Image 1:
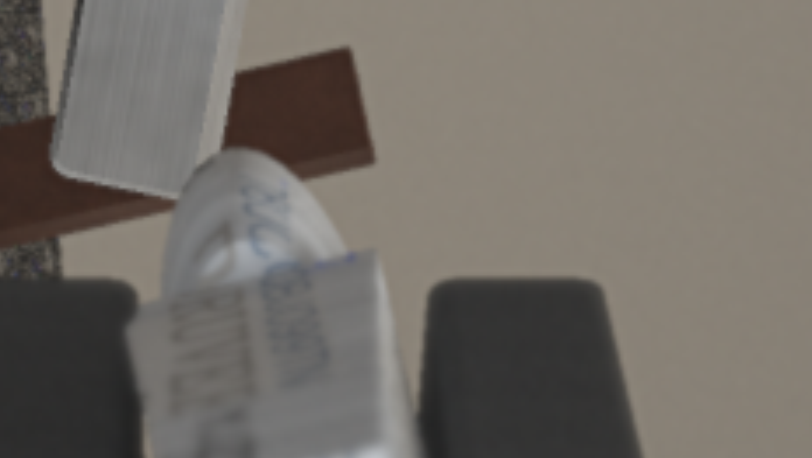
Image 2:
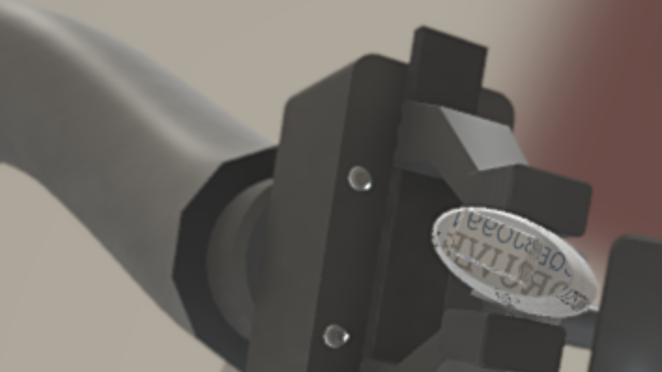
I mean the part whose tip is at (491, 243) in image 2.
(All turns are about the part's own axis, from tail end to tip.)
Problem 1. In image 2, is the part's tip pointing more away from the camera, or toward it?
Toward
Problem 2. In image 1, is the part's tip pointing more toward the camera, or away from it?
Away
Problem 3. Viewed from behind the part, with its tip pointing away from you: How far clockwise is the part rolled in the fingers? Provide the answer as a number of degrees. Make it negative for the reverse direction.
-13.4
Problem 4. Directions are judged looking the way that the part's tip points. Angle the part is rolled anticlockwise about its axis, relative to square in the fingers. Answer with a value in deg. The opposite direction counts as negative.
13.4
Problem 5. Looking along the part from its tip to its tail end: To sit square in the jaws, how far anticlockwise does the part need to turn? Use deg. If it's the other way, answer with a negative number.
13.4
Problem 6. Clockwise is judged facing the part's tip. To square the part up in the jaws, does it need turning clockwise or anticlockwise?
Anticlockwise
